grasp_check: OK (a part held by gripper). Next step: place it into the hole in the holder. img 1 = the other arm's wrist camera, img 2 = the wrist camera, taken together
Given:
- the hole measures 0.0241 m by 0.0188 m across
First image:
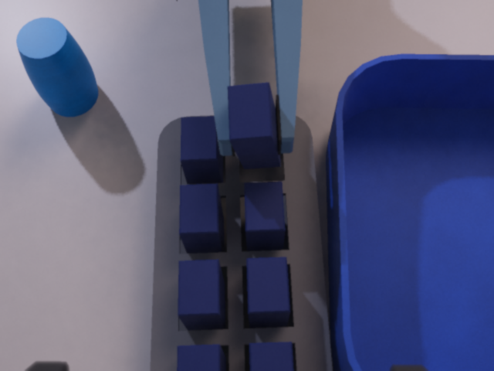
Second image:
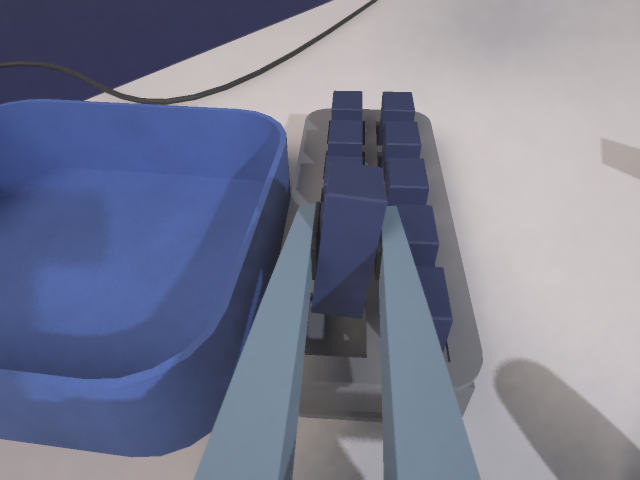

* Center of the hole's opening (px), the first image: (261, 155)
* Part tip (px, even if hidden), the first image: (261, 144)
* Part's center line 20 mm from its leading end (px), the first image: (255, 128)
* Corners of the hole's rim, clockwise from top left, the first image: (238, 131), (281, 129), (285, 180), (239, 182)
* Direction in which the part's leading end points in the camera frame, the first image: [0.13, 0.23, 0.96]
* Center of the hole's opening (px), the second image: (336, 323)
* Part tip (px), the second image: (337, 294)
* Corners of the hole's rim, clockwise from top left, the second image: (310, 292), (366, 295), (366, 358), (303, 354)
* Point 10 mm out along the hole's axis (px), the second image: (337, 303)
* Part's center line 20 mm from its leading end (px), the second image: (346, 239)
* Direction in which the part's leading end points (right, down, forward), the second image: [-0.11, 0.83, 0.55]
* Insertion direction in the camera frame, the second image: [0.01, 0.73, 0.68]
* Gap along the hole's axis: 12.4 mm
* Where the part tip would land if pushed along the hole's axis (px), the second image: (336, 319)
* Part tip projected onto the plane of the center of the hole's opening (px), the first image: (261, 158)
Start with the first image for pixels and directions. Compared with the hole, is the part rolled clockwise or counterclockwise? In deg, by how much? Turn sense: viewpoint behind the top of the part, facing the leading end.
0°
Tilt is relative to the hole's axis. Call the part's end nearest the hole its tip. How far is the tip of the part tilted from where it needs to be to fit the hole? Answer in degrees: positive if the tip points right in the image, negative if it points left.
+6°
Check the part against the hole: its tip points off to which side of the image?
Right
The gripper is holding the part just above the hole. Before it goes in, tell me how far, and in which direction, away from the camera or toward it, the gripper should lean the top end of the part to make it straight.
10 degrees, away from the camera
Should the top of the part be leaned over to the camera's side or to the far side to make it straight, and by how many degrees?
To the far side, 10 degrees.
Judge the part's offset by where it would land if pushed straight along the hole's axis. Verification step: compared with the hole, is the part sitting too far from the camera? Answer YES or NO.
NO
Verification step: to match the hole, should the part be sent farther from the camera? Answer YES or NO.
YES
